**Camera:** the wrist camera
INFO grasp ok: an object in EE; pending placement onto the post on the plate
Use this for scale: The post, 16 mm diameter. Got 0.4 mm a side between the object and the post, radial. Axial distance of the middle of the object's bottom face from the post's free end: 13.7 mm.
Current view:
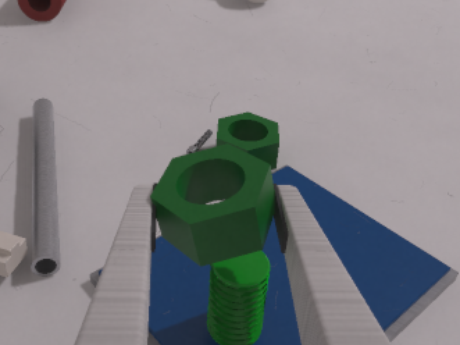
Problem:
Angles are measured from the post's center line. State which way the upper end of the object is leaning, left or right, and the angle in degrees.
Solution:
Left, 12 degrees
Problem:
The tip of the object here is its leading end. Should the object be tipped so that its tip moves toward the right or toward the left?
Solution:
Its tip should move toward the left.
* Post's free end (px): (240, 262)
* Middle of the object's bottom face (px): (219, 222)
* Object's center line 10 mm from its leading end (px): (212, 192)
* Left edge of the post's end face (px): (213, 258)
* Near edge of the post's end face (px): (239, 283)
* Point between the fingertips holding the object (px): (214, 192)
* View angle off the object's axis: 47°
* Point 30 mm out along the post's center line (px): (249, 171)
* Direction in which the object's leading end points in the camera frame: [0.21, 0.83, 0.52]
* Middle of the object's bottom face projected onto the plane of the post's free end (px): (217, 261)
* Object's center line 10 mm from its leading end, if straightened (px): (221, 191)
